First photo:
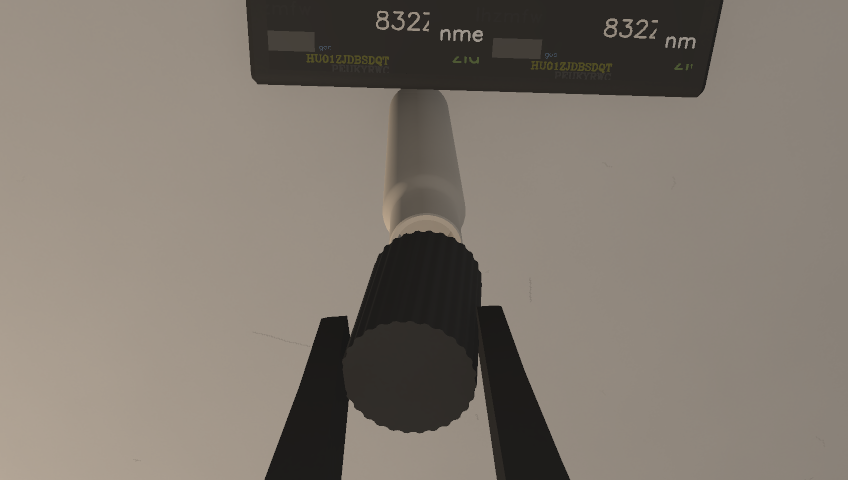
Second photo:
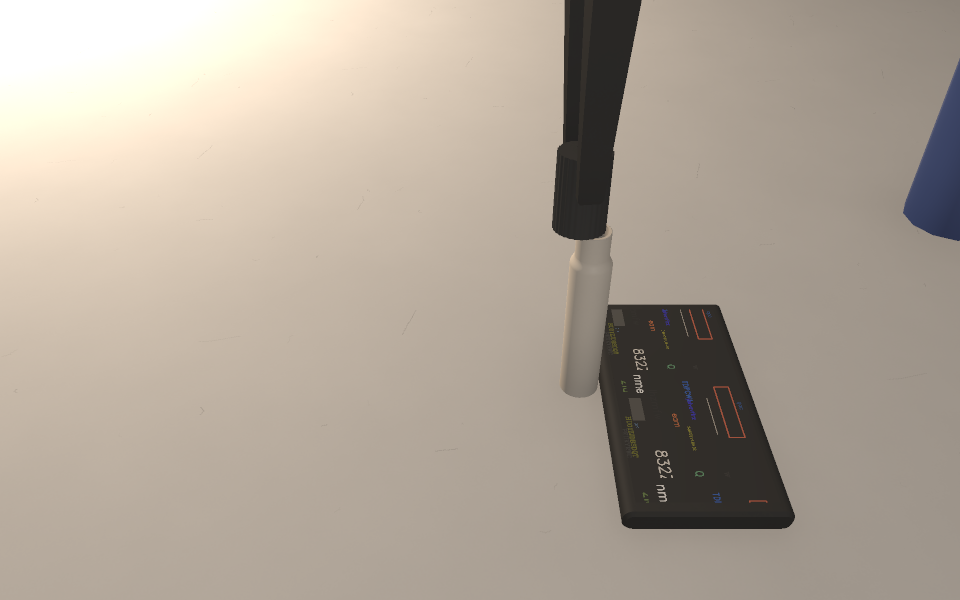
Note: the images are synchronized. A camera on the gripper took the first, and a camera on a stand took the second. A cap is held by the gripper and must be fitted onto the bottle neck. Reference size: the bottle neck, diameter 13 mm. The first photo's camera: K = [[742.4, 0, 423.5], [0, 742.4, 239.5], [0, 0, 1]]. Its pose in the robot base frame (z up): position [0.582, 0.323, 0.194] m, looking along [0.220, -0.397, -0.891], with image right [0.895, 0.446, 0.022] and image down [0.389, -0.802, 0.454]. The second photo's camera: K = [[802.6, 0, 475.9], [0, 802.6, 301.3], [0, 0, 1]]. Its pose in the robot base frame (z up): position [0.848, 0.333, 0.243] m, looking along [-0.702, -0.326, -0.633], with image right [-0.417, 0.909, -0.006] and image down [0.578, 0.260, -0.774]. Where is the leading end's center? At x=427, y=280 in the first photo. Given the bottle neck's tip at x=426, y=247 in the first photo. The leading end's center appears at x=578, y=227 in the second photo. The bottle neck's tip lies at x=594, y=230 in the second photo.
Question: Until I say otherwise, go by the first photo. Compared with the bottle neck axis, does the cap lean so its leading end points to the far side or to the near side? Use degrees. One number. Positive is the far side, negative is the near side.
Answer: 2

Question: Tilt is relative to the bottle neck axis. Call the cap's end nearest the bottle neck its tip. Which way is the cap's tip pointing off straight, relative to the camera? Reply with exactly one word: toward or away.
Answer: away

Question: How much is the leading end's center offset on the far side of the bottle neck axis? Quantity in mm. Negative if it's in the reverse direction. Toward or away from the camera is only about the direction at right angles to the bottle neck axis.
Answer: 5.9

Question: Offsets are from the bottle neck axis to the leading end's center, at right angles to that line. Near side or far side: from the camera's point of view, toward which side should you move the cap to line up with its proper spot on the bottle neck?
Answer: Near side
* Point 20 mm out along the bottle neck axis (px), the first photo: x=429, y=308
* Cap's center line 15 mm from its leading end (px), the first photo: x=418, y=325
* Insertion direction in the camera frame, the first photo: [-0.02, -0.45, 0.89]
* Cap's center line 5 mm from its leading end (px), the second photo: x=579, y=215
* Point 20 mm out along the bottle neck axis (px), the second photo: x=599, y=182
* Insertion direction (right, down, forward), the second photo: [0.01, 0.77, 0.63]
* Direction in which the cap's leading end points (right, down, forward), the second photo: [-0.01, 0.84, 0.54]
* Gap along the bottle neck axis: 1.3 mm
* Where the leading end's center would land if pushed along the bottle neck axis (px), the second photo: x=578, y=230
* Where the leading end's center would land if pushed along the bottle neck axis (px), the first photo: x=426, y=276

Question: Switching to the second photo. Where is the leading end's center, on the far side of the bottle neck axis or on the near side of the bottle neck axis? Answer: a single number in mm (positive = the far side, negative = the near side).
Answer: -1.3

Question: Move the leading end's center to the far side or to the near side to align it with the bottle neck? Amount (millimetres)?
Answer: 1.3 mm to the far side
